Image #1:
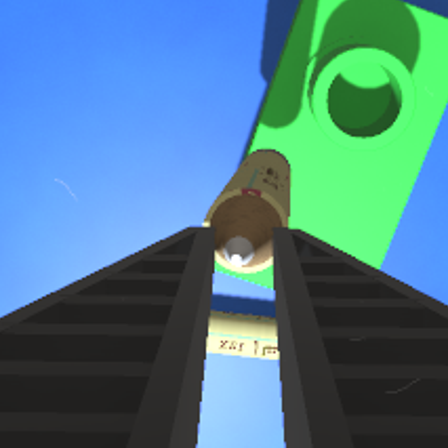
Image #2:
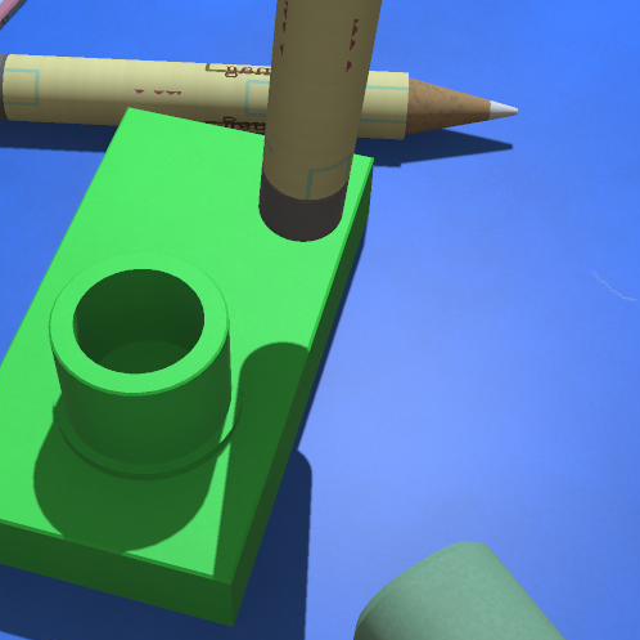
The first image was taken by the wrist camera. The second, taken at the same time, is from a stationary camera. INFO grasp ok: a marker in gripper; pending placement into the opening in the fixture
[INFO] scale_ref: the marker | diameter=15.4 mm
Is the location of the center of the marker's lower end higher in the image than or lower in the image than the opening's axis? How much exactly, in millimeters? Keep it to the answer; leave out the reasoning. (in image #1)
lower, 22 mm
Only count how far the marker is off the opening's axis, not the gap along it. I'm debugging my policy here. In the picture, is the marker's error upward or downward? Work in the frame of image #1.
Downward
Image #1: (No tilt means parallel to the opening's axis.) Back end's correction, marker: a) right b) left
a
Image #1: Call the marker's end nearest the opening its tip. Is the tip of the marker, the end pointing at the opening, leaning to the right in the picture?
Yes
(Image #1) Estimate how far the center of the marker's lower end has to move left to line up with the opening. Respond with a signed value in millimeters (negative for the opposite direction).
-30
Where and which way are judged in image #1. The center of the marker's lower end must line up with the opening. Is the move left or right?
right
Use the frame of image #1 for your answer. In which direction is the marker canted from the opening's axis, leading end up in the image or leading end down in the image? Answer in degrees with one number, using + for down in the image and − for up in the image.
5.7
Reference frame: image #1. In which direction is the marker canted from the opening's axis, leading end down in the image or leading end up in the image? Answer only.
down
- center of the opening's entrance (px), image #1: x=364, y=100
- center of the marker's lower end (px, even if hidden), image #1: x=266, y=173
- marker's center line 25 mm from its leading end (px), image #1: x=262, y=181
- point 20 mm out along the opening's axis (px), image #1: x=374, y=108
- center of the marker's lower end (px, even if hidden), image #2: x=300, y=210
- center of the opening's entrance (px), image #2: x=138, y=319
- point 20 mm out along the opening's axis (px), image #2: x=128, y=243
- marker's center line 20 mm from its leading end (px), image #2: x=310, y=138
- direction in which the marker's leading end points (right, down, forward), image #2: [-0.05, 0.48, 0.87]
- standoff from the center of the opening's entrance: 2 mm
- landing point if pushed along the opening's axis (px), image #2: x=300, y=218
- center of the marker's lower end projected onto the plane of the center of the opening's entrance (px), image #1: x=265, y=171
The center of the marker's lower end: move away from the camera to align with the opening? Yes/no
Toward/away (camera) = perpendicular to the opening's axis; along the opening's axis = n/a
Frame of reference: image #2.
no
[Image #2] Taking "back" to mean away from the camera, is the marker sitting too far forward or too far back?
too far back
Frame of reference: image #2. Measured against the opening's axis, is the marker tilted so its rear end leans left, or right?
right
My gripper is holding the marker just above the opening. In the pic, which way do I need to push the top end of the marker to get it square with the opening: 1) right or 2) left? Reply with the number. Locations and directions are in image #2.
2
